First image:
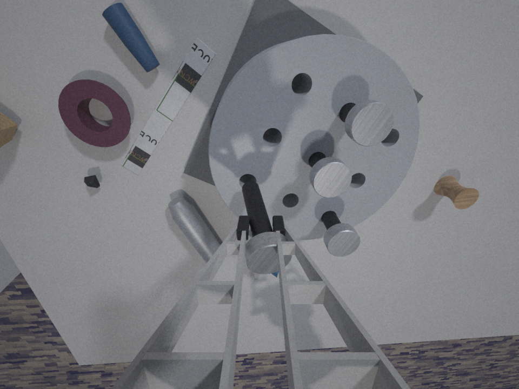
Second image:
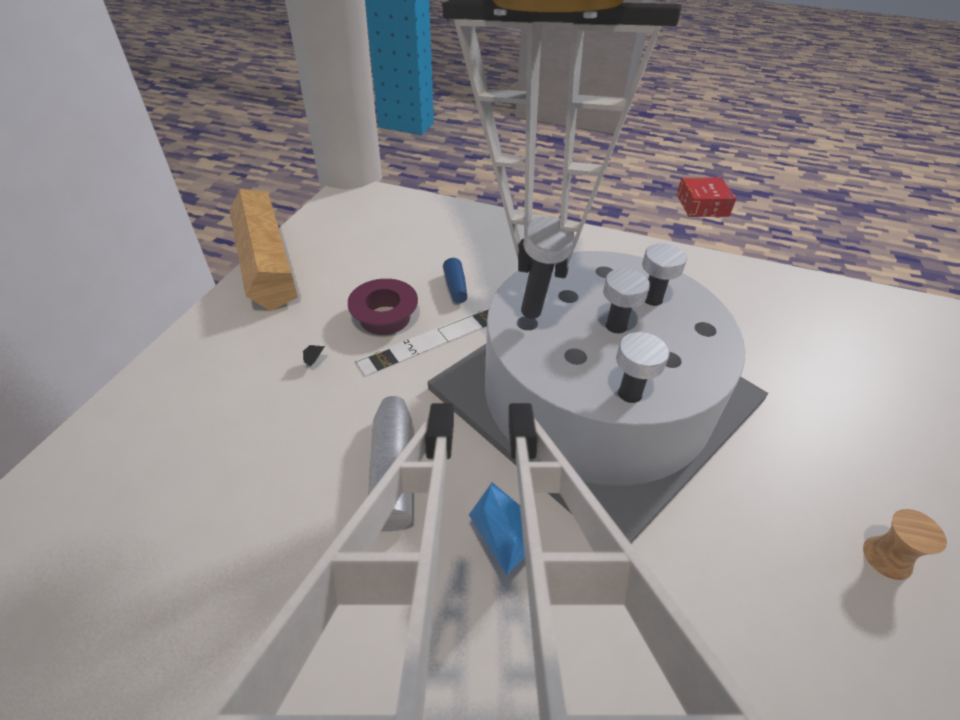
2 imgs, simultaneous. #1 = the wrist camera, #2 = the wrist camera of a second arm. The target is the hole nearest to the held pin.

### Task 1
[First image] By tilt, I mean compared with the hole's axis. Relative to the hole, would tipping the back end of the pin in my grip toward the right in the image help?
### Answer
No
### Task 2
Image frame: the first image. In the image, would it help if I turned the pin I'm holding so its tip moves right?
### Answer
Yes
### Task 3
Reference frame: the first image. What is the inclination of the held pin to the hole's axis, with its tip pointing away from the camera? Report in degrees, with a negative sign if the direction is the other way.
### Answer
-10
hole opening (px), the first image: (247, 181)
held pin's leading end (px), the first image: (250, 188)
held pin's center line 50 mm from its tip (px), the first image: (265, 242)
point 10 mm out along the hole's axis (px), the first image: (248, 188)
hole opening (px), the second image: (527, 323)
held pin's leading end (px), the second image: (531, 310)
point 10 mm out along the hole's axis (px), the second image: (528, 310)
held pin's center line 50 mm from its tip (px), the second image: (546, 250)
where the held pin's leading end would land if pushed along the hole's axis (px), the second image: (529, 323)
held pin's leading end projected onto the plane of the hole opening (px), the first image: (249, 181)
